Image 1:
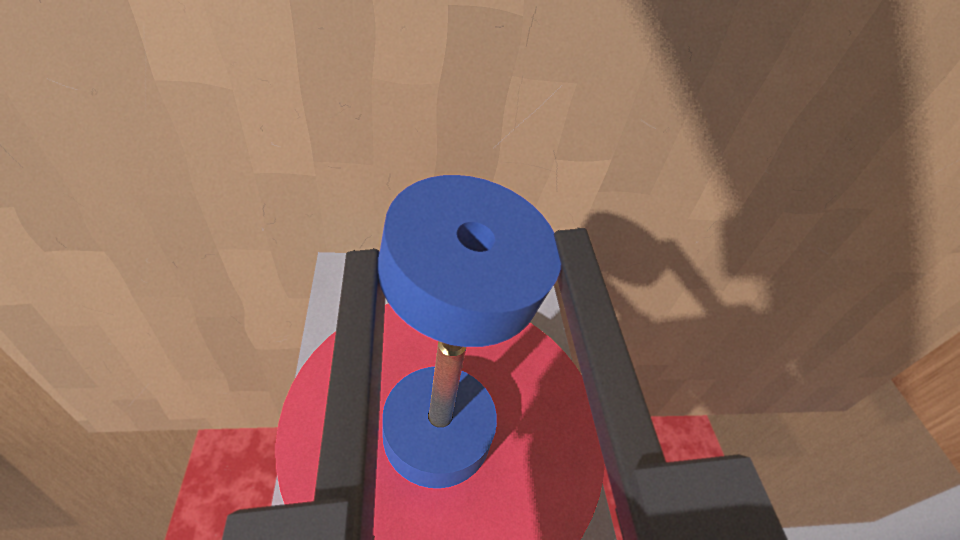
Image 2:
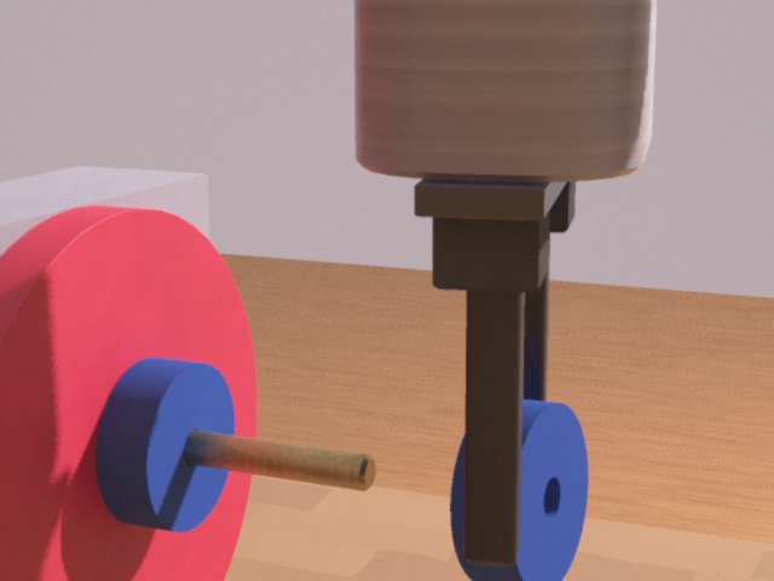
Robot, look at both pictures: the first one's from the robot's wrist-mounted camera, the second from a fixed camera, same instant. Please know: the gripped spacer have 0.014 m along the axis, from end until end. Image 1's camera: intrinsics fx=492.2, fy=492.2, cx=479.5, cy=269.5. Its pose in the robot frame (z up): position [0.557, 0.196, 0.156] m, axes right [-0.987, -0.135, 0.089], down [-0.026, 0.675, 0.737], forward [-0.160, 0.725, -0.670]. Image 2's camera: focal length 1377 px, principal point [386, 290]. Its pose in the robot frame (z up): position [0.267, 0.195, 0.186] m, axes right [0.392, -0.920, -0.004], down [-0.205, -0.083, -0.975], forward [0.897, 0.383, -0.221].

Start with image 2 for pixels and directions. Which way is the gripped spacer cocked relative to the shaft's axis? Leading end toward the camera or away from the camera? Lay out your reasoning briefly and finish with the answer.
If it were straight, the gripped spacer would be seen about 73° from end-on
It's seen about 65° from end-on
Its rear end leans 73 - 65 = 8° toward the camera, so its leading end points away from the camera
So: Away

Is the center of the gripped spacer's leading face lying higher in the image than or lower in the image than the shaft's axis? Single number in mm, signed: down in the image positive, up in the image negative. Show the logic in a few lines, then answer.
Leading end at [492, 490], shaft at [370, 473]
Gap along the axis ≈ 29.4 mm
Pushed straight on, it lands at [371, 472]
Its miss has a component of 1.0 px up in the image
Scale that way ≈ 4.38 px/mm
Offset = 1.0 / 4.38 = 0.2 mm
So: -0.2
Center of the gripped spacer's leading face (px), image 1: [461, 274]
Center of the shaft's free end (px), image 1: [452, 341]
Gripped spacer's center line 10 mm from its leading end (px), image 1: [471, 248]
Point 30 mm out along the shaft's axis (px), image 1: [464, 273]
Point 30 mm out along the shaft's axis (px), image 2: [494, 491]
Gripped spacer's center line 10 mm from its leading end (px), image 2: [533, 495]
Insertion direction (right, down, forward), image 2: [-0.92, -0.08, 0.38]
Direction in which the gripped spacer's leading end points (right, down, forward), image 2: [-0.86, -0.04, 0.50]
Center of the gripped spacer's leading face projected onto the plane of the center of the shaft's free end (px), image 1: [450, 341]

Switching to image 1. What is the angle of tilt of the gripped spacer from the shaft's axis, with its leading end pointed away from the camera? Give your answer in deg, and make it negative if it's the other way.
3

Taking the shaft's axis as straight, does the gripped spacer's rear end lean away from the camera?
No
